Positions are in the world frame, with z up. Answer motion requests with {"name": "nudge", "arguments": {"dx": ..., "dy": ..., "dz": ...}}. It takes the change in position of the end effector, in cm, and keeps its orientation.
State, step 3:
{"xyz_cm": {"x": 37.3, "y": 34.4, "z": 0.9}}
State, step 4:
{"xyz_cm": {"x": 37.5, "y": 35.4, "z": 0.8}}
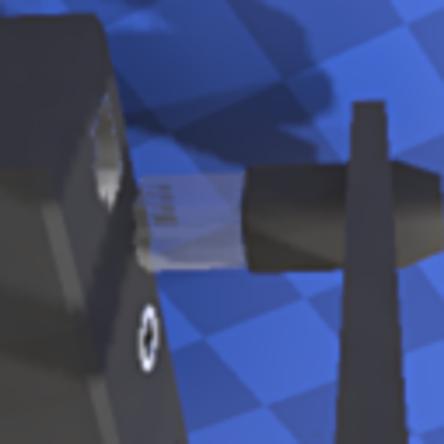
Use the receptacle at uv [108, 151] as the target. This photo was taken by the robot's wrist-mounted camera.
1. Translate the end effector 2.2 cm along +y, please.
{"name": "nudge", "arguments": {"dx": 0.0, "dy": 2.2, "dz": 0.0}}
